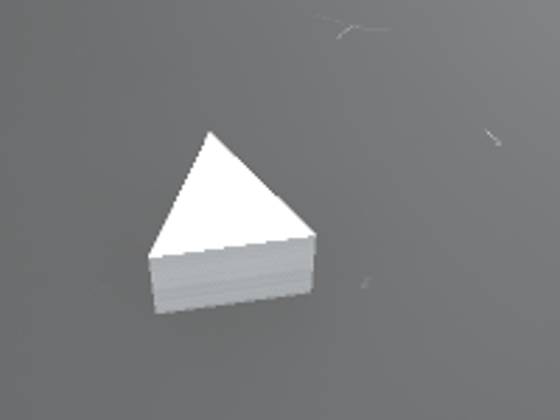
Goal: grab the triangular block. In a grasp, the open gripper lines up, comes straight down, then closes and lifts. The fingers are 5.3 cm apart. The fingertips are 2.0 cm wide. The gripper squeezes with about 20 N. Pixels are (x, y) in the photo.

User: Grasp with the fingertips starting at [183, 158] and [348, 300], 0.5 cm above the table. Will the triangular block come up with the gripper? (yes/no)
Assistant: yes
